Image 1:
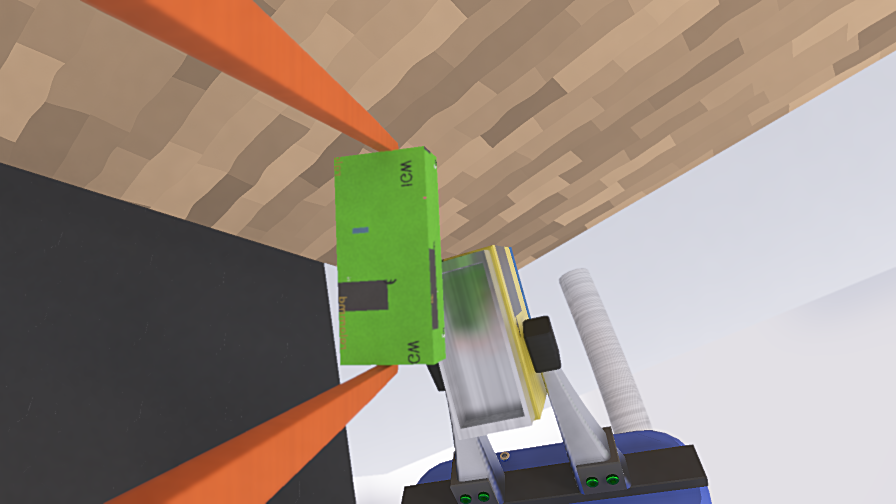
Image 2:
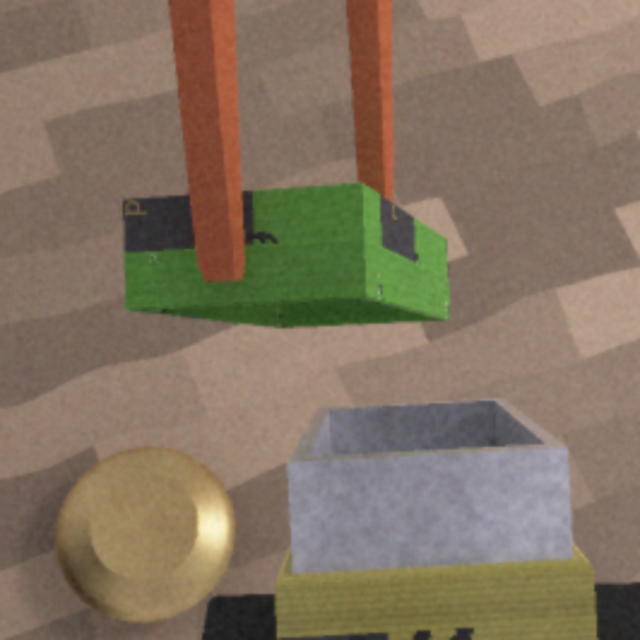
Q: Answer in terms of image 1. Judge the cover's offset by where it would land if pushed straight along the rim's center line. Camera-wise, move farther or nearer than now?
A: Nearer
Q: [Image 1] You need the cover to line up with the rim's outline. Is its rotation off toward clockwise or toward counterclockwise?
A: It's off toward clockwise.
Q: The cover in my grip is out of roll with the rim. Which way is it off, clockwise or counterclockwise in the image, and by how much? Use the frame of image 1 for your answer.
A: Clockwise, by 12°.
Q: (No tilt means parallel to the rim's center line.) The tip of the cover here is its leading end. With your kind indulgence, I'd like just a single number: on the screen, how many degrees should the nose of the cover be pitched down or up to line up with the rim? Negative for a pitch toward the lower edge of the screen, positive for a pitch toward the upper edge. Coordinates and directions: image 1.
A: +4°
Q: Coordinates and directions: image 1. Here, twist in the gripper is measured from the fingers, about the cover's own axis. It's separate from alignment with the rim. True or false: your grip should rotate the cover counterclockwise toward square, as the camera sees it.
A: False
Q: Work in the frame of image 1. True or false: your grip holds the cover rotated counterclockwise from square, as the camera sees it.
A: True
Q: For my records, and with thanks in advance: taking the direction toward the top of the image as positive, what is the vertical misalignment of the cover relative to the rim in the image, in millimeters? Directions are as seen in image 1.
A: +33 mm
